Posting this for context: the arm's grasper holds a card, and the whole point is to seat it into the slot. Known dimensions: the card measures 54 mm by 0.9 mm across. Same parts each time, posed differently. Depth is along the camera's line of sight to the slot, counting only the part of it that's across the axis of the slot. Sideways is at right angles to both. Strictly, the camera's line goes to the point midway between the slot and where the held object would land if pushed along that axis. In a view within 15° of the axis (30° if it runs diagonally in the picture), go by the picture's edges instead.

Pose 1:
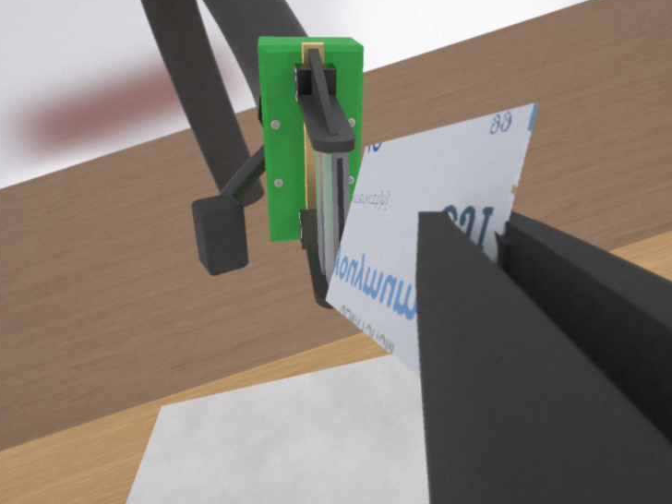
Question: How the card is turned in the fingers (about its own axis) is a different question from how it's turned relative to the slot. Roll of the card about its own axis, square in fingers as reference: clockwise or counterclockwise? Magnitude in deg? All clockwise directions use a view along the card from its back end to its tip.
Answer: clockwise, 16 degrees
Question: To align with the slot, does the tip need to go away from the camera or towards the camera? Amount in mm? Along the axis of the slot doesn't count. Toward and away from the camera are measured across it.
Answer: away, 6 mm
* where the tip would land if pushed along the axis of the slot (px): (340, 214)
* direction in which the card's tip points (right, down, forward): [-0.30, -0.07, 0.95]

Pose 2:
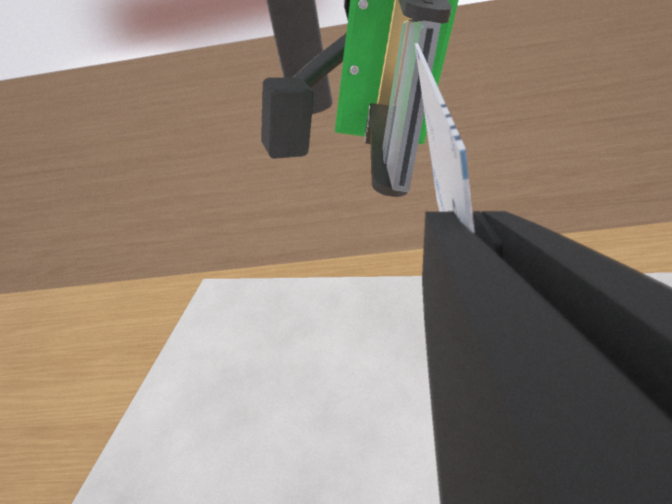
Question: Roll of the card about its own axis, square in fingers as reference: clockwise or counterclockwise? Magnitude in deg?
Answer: counterclockwise, 12 degrees
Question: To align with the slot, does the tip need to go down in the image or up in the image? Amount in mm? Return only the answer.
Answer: up, 3 mm
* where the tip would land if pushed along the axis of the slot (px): (421, 120)
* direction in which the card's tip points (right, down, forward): [0.04, -0.51, 0.86]

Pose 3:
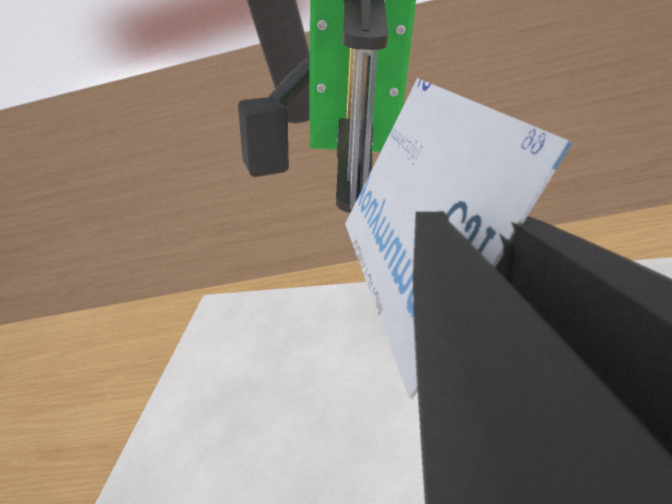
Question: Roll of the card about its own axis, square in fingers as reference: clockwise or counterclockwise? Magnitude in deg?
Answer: clockwise, 26 degrees
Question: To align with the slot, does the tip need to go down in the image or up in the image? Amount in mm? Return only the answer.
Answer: up, 3 mm
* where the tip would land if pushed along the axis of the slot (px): (377, 142)
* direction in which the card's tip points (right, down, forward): [-0.15, -0.39, 0.91]

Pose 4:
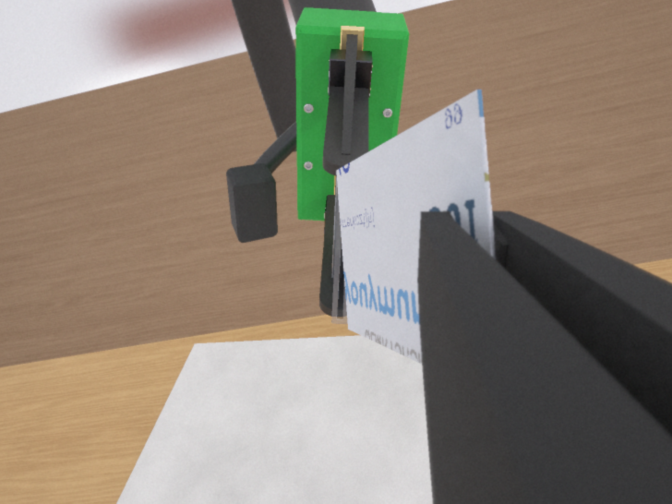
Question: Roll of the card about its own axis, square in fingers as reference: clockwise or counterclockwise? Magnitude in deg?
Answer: counterclockwise, 4 degrees
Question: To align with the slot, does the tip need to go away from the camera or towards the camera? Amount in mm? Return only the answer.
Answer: away, 7 mm
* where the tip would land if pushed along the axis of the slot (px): (343, 236)
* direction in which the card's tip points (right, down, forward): [-0.31, 0.05, 0.95]

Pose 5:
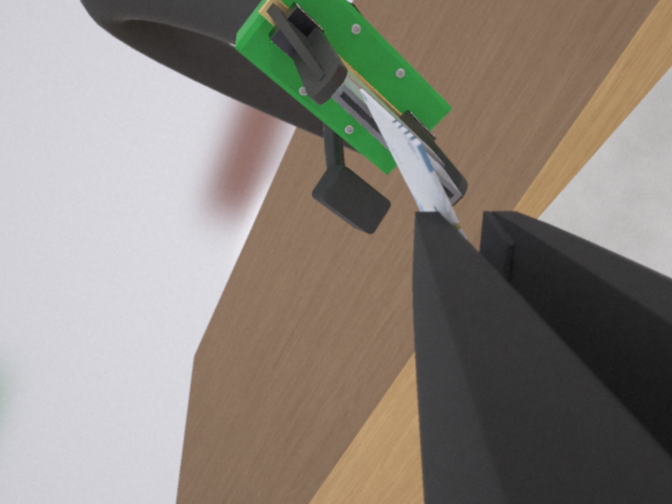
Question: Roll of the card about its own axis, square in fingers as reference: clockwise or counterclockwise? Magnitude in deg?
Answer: counterclockwise, 27 degrees
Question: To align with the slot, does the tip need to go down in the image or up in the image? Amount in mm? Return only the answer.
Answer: up, 2 mm
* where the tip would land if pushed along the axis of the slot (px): (394, 154)
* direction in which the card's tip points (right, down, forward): [-0.08, -0.36, 0.93]

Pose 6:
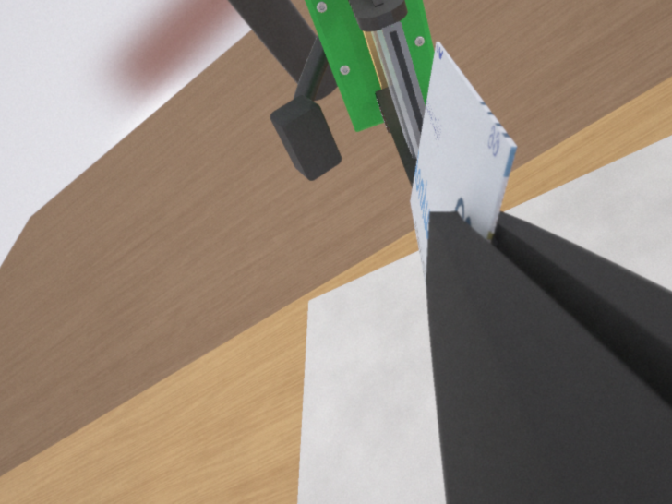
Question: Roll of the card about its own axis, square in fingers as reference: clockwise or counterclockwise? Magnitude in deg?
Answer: clockwise, 5 degrees
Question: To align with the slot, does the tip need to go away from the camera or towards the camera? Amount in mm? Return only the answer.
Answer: towards, 3 mm
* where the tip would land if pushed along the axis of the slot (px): (420, 123)
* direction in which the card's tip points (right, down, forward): [0.03, -0.51, 0.86]

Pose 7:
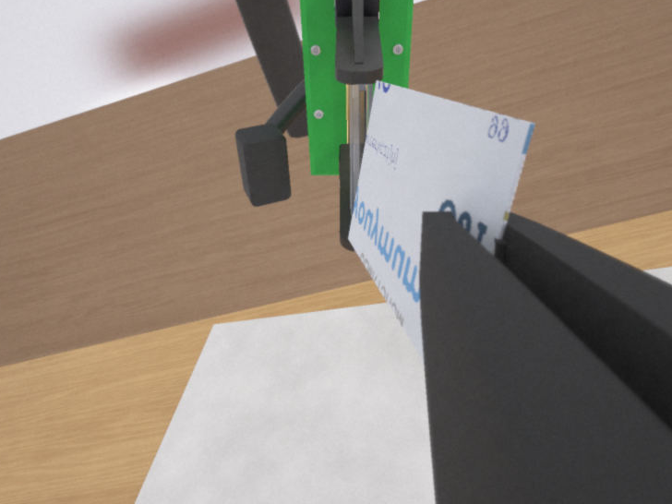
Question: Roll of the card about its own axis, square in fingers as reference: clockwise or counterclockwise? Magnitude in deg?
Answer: clockwise, 10 degrees
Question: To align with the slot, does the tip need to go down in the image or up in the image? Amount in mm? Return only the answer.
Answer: down, 4 mm
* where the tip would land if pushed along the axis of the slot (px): (362, 160)
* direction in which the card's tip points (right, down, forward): [-0.23, -0.35, 0.91]

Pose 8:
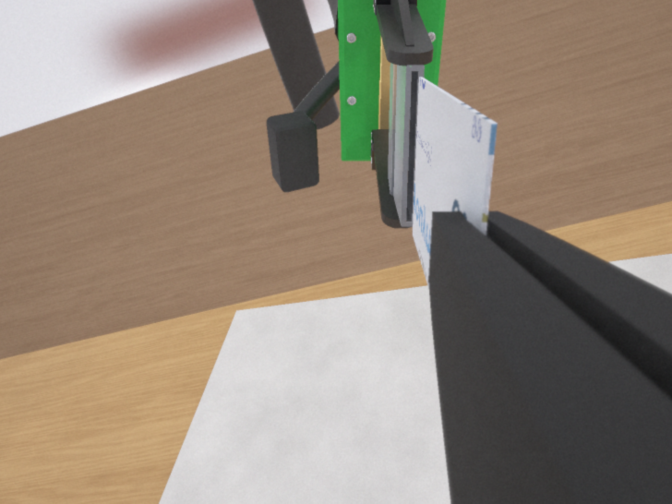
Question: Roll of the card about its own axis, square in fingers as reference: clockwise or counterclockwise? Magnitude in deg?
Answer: 0 degrees
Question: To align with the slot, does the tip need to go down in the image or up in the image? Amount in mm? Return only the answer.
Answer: 0 mm
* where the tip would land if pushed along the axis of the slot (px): (412, 150)
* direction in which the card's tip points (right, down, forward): [0.01, -0.37, 0.93]
